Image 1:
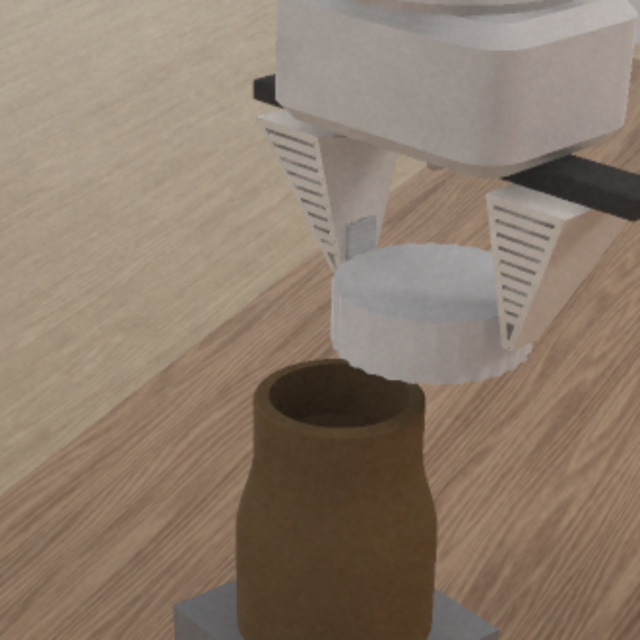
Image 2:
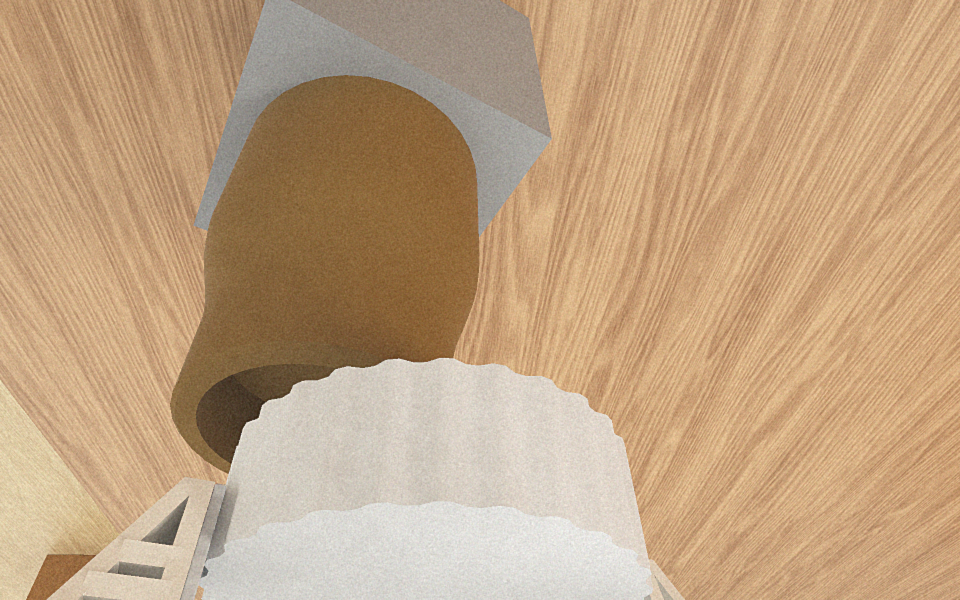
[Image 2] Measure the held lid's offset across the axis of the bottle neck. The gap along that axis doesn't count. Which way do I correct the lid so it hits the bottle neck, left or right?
left

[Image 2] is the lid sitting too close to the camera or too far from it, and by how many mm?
too close to the camera, 16 mm

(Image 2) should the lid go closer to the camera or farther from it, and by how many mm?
farther from the camera, 16 mm
